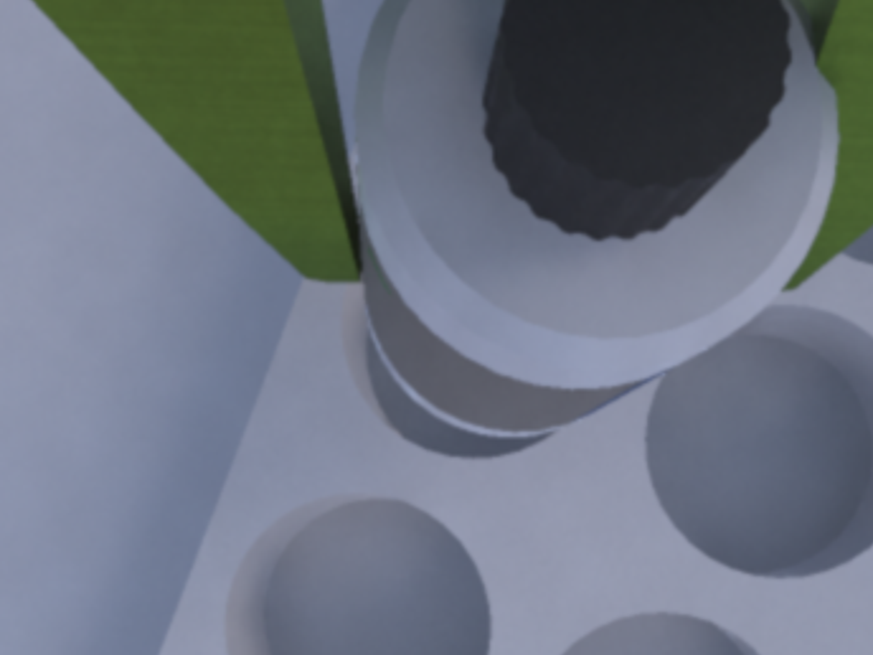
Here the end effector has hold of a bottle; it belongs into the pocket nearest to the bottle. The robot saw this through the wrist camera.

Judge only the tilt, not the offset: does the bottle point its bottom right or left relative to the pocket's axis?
Left
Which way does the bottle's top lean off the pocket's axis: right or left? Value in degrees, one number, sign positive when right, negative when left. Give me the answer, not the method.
8
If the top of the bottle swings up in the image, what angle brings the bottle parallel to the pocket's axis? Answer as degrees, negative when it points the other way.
0
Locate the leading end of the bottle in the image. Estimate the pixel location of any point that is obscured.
x=508, y=294
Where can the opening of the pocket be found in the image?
x=475, y=323
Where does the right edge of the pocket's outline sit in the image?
x=611, y=322
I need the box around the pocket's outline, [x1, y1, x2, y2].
[341, 187, 611, 458]
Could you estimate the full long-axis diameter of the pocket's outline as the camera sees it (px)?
272 px
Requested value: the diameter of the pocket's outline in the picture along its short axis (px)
267 px
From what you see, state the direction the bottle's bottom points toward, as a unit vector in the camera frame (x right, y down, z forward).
[-0.10, -0.02, 0.99]
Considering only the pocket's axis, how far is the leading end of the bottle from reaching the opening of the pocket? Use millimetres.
Unclear from nearly end-on: probably 9 to 26 mm. A look from the side would help.
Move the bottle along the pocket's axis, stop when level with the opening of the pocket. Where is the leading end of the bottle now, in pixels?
x=512, y=323
